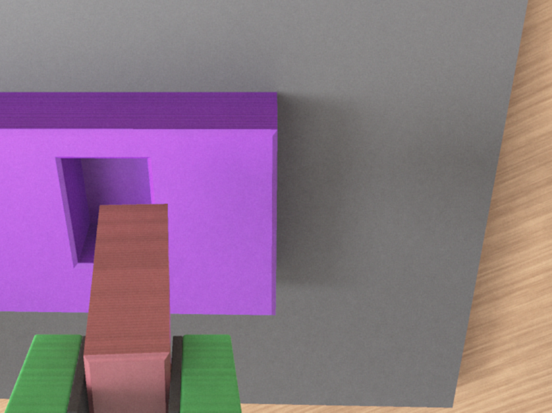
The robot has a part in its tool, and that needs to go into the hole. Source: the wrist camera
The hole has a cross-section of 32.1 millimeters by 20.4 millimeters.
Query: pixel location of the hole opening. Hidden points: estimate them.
(110, 215)
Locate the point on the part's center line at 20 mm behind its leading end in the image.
(133, 324)
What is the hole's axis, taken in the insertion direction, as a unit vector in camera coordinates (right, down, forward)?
[0.05, -0.54, 0.84]
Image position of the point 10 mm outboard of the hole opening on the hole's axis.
(103, 241)
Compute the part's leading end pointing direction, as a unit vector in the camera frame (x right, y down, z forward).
[-0.07, -0.53, 0.84]
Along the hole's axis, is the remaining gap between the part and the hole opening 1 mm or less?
No
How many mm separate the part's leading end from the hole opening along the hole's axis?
34.2 mm
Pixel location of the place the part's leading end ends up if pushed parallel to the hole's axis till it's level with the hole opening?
(157, 157)
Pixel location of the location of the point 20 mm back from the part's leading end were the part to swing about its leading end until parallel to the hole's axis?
(120, 326)
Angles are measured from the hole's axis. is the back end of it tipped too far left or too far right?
right
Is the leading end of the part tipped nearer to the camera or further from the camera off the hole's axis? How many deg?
2.5 degrees further
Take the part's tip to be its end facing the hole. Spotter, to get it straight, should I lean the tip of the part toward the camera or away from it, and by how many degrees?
Toward the camera, 2.5°
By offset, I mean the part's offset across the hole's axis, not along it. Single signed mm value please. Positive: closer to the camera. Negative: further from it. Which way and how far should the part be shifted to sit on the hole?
-20.0
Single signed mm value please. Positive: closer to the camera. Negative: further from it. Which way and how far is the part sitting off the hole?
20.0
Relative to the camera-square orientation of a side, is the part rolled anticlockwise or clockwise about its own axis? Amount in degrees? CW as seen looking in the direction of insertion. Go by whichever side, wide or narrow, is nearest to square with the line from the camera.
4.0 degrees anticlockwise
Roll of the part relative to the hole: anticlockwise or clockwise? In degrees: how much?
2.6 degrees clockwise
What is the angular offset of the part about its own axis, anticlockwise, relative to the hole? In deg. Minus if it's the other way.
-2.6
